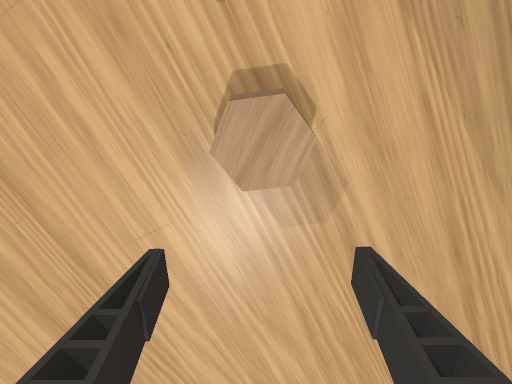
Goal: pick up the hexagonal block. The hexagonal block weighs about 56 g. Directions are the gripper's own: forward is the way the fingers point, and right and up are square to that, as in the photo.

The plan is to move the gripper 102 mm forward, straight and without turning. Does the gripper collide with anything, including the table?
No.

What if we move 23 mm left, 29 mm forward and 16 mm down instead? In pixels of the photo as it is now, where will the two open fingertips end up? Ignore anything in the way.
[136, 256] and [277, 255]

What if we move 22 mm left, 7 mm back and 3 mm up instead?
[86, 275] and [284, 273]

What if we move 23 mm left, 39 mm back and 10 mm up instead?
[0, 349] and [294, 346]

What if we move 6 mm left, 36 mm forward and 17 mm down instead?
[178, 248] and [313, 247]
